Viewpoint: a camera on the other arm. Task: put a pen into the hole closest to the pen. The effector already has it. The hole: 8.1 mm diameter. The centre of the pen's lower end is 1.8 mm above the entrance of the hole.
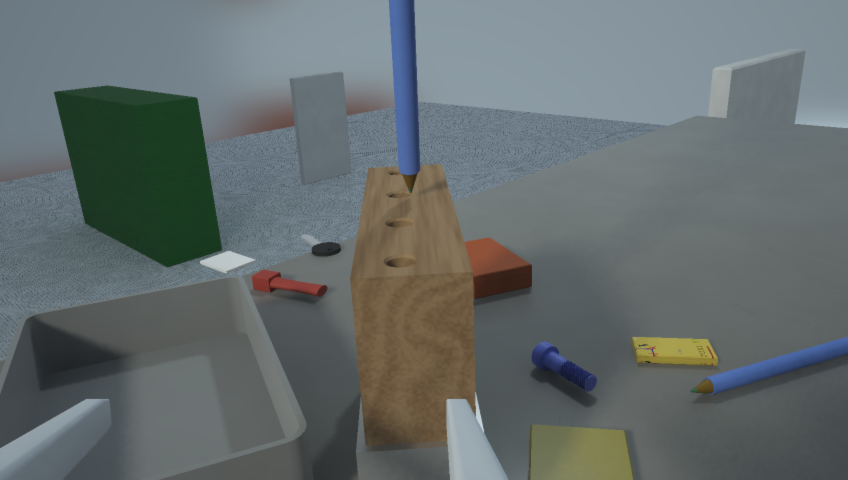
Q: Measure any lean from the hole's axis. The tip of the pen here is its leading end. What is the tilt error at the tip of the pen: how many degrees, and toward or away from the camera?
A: 16° away from the camera
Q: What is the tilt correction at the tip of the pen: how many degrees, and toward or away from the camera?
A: 16° toward the camera
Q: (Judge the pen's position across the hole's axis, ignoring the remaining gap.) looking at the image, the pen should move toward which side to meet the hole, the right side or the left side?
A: the left side
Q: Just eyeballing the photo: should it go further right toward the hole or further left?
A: It should go further left.
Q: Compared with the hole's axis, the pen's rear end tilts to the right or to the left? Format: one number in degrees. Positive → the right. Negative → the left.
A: 0
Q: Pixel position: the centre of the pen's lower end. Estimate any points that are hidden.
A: [410, 192]
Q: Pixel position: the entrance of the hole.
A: [399, 194]
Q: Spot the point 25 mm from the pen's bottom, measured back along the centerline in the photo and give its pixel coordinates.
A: [407, 128]
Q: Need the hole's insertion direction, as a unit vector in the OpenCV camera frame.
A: [0.04, 0.94, 0.34]
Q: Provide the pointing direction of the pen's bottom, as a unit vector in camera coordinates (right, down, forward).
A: [0.03, 0.80, 0.59]
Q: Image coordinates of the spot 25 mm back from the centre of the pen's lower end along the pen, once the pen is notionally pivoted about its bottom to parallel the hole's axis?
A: [406, 122]
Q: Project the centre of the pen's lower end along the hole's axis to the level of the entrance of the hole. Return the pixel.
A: [410, 197]
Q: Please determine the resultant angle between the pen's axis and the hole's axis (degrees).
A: 16
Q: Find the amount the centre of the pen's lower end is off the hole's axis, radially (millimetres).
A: 6
